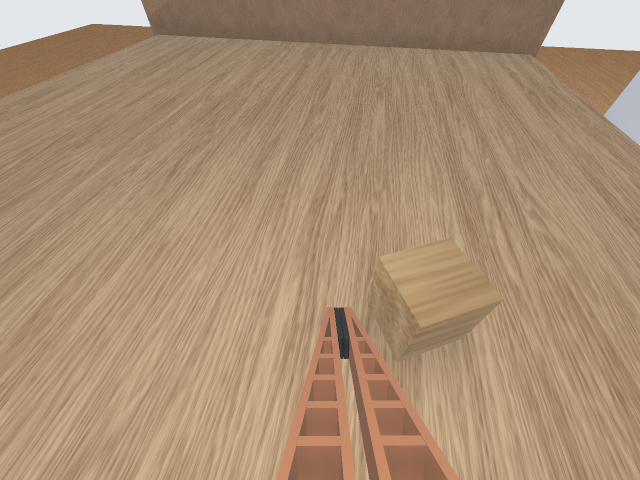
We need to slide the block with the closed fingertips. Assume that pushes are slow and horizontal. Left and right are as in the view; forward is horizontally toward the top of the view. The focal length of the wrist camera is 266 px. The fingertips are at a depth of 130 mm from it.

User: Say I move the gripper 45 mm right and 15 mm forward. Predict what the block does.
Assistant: It slides along with almost no turn.

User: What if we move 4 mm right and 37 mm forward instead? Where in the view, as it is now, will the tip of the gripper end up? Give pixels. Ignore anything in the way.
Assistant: (342, 256)

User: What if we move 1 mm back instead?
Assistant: (338, 318)

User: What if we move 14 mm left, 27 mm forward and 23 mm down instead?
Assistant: (311, 292)

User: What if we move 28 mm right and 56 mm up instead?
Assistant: (431, 241)
